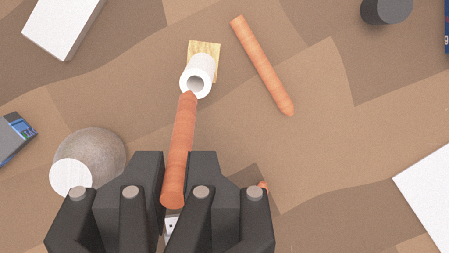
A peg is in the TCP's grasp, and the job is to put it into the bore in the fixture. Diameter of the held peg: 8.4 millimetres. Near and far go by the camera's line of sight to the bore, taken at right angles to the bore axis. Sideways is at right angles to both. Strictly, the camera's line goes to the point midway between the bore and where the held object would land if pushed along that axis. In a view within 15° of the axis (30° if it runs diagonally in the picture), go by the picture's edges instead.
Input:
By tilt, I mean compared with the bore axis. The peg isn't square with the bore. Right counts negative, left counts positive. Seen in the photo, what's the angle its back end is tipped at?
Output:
-7°

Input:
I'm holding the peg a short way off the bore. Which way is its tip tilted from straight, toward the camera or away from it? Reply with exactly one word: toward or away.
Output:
toward

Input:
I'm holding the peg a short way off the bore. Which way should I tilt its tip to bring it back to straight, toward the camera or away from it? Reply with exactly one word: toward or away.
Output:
away

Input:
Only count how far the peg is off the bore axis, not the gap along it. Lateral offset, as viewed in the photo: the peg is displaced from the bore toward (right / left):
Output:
Left
